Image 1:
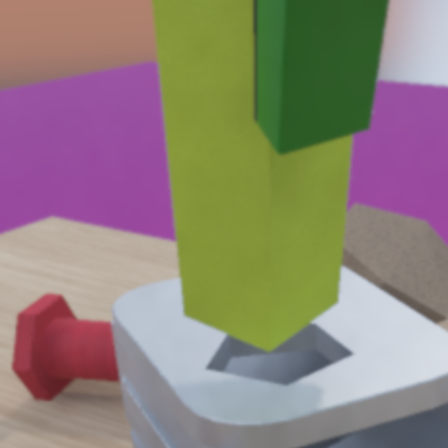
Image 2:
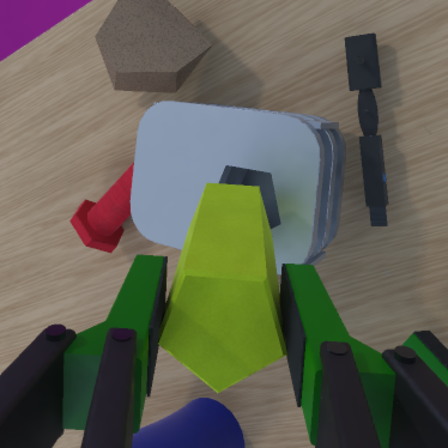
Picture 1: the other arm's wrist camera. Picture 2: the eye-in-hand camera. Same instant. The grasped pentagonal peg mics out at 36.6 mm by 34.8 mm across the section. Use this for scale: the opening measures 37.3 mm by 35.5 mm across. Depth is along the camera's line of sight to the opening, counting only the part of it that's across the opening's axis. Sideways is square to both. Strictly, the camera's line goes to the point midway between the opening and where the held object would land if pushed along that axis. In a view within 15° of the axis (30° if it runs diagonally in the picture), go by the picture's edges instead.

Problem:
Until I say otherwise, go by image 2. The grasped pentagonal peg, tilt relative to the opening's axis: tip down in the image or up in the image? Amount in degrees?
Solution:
17° up
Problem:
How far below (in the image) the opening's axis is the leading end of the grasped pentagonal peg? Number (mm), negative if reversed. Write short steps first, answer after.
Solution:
Tip at [230, 218], opening at [244, 202]
Gap along the axis ≈ 16.7 mm
Pushed straight in, it lands at [246, 212]
Its miss has a component of 10.1 px down in the image
Scale that way ≈ 2.21 px/mm
Offset = 10.1 / 2.21 = 4.6 mm
Answer: 4.6
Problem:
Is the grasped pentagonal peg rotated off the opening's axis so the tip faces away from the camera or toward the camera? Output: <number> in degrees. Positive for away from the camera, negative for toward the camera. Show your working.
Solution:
Tip at [230, 218]
50 mm back along its center line: [226, 267]
If it were straight, that would be at [170, 240]
The difference has a component of 38.4 px toward the camera
At about 2.44 px/mm, that's 38.4 / 2.44 = 15.7 mm
Its tail end leans asin(15.7 / 50) = 18° that way, so its tip points away from the camera
Answer: 18
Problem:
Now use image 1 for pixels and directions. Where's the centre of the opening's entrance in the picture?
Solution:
[278, 351]
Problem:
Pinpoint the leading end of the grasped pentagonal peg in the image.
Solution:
[259, 294]
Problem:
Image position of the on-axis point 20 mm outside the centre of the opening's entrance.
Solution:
[273, 276]
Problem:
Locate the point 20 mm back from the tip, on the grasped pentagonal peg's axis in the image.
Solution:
[258, 233]
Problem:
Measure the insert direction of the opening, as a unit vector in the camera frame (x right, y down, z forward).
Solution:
[0.02, 0.90, 0.44]
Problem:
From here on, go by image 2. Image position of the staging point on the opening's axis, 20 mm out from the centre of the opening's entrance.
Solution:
[225, 208]
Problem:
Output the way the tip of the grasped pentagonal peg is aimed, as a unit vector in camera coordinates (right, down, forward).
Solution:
[0.09, -0.09, 0.99]
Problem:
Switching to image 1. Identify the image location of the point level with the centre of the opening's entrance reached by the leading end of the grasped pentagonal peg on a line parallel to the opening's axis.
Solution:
[264, 357]
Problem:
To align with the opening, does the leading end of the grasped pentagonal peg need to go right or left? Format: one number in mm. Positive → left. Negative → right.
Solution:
-3.6
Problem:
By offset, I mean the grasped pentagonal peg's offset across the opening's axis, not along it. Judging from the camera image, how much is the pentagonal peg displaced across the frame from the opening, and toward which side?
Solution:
3.6 mm toward the left
